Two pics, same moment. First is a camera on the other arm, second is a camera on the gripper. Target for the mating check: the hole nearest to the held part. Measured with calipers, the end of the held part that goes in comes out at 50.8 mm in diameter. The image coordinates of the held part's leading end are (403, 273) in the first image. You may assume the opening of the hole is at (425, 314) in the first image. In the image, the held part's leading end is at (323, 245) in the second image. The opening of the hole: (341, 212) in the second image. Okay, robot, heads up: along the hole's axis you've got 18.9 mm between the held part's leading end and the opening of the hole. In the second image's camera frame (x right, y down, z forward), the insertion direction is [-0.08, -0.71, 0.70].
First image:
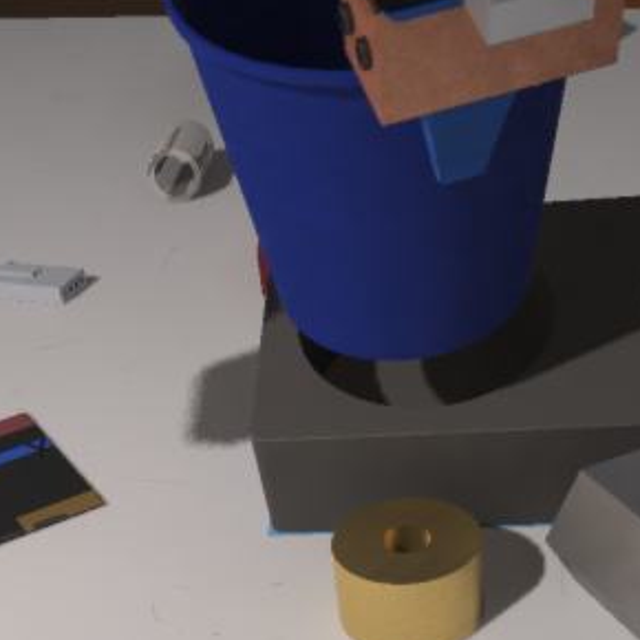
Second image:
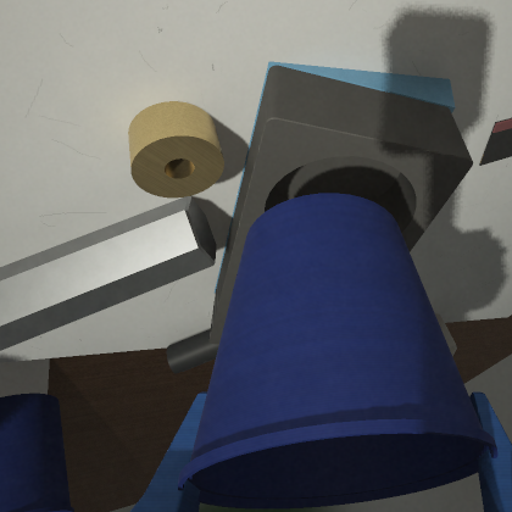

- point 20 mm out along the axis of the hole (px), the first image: (420, 239)
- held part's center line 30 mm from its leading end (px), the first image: (392, 142)
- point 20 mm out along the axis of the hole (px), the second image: (346, 257)
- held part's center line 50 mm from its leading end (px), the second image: (336, 408)
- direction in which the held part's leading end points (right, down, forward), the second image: [-0.09, -0.71, 0.70]
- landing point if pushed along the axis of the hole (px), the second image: (321, 203)
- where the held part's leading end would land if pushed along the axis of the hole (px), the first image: (409, 343)
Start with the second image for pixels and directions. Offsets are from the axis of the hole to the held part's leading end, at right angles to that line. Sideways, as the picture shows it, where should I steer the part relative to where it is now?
Further right
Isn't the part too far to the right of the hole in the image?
No
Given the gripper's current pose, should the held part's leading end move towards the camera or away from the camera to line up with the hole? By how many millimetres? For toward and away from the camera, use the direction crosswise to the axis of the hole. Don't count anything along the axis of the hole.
away, 6.4 mm
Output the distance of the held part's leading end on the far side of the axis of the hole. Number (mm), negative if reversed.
-6.4
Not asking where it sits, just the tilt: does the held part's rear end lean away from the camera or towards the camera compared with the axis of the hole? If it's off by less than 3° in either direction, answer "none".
none
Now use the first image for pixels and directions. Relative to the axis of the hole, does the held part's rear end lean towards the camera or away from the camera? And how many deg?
0°
